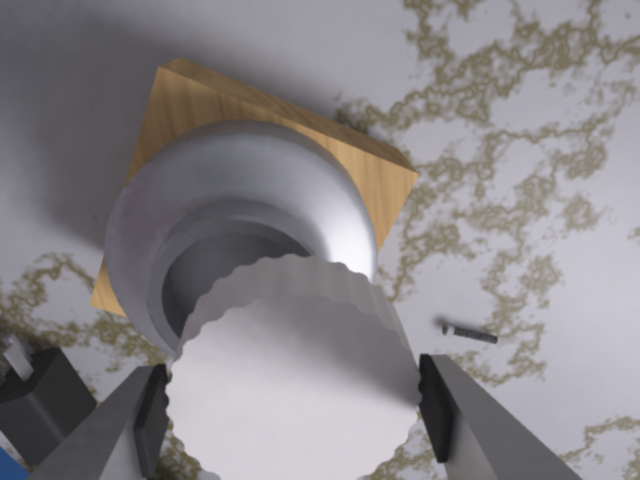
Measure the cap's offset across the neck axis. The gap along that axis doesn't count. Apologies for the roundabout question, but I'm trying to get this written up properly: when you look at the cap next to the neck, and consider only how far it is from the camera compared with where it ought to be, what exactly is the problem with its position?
It's too far from the camera

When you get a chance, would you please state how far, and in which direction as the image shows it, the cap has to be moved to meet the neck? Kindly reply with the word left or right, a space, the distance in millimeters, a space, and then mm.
left 15 mm

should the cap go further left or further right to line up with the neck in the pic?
further left

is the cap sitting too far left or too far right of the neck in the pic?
too far right
